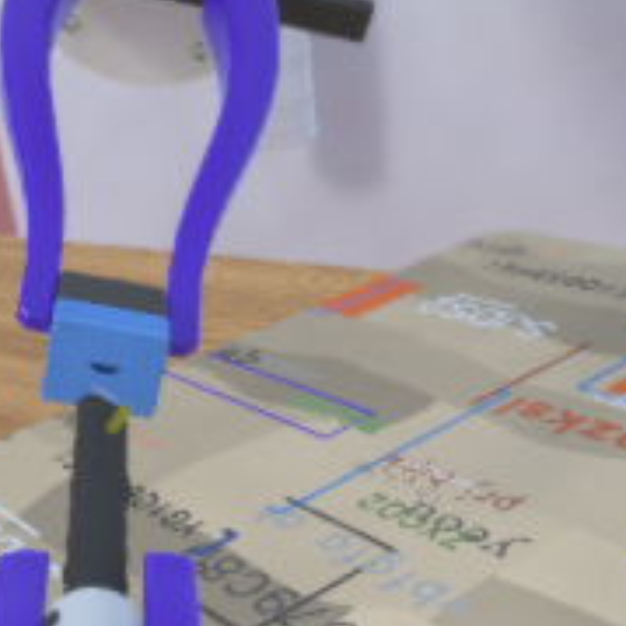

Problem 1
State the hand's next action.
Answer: Twist the grasped item 21° counterclockwise, as seen from its tail end. Then push it straight in.
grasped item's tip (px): (103, 391)
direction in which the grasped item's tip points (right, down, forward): [-0.04, -0.51, 0.86]
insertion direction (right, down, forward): [-0.04, -0.51, 0.86]
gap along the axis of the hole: 9.2 mm
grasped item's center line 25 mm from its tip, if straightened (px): (100, 464)
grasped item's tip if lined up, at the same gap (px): (103, 392)
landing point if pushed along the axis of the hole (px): (104, 368)
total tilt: 0°
